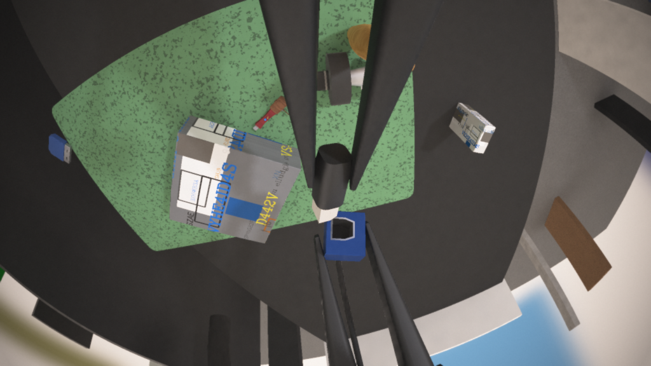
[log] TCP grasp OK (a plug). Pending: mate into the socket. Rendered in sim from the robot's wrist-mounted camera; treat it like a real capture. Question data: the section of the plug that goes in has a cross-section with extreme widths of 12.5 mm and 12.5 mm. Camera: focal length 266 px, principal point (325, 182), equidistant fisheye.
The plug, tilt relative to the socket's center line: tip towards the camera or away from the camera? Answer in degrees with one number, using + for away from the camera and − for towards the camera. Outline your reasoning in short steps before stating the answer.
If it were straight, the plug would be seen about 22° from end-on
It's seen about 38° from end-on
Its tail end leans 38 - 22 = 16° away from the camera, so its tip points towards the camera
=> -16

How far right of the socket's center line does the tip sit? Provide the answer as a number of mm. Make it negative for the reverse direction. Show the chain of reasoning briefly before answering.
Tip at (324, 213), socket at (342, 228)
Gap along the axis ≈ 1.9 mm
Pushed straight in, it lands at (324, 214)
Its miss has a component of 22.4 px left
Scale that way ≈ 1.62 px/mm
Offset = 22.4 / 1.62 = 13.8 mm
=> -13.8

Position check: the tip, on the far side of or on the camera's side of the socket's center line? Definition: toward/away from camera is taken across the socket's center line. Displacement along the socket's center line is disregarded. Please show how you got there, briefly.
Tip at (324, 213), socket at (342, 228)
Gap along the axis ≈ 1.9 mm
Pushed straight in, it lands at (324, 214)
Its miss has a component of 7.4 px away from the camera
Scale that way ≈ 1.51 px/mm
Offset = 7.4 / 1.51 = 4.9 mm
=> Far side

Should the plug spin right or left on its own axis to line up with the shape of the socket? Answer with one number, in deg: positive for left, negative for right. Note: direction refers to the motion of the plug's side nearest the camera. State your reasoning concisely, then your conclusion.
Across its tip, its midline runs from (315, 215) to (333, 210)
Matched to the socket, that would run from (314, 212) to (334, 213)
So it's rolled about 23° right
=> 23
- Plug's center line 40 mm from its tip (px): (333, 164)
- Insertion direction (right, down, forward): [-0.09, 0.46, 0.88]
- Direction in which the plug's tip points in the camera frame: [-0.11, 0.70, 0.71]
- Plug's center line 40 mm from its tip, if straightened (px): (332, 182)
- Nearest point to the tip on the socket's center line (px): (343, 227)
